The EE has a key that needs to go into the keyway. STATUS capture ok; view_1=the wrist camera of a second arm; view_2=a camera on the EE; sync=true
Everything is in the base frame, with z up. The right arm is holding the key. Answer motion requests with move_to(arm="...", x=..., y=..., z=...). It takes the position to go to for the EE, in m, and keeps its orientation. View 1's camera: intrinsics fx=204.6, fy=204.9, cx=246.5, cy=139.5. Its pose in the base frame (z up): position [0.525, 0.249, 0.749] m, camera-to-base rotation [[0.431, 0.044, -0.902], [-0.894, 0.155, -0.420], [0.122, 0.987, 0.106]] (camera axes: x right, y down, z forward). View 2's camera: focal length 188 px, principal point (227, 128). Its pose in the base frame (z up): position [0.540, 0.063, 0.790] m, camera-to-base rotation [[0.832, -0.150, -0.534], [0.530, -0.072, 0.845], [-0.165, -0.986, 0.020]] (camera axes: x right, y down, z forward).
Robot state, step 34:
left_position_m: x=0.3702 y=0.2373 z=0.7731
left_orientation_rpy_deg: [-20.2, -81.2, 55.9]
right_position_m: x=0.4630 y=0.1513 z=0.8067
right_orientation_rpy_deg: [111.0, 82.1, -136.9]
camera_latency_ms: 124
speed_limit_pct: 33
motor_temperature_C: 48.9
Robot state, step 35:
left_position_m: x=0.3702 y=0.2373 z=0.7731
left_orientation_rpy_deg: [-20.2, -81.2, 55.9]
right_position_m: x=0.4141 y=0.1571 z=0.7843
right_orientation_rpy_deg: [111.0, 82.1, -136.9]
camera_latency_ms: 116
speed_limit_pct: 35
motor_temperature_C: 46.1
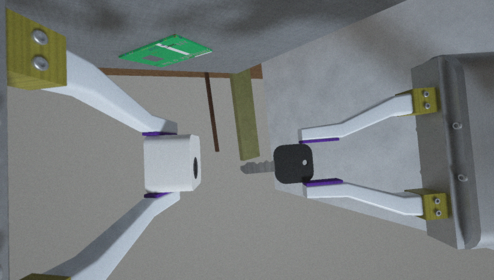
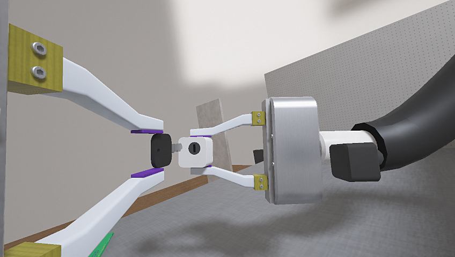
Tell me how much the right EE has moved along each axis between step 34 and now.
x=-0.0489 y=0.0058 z=-0.0224
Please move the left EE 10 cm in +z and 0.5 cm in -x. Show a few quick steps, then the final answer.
Now at x=0.3702 y=0.2373 z=0.7731
Move by x=-0.0050 y=0.0000 z=0.1000
x: 0.3702 - 0.0050 = 0.3652
y: 0.2373 + 0.0000 = 0.2373
z: 0.7731 + 0.1000 = 0.8731
Answer: move_to(arm="left", x=0.3652, y=0.2373, z=0.8731)
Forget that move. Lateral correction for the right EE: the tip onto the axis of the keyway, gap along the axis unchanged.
move_to(arm="right", x=0.4160, y=0.1577, z=0.7822)
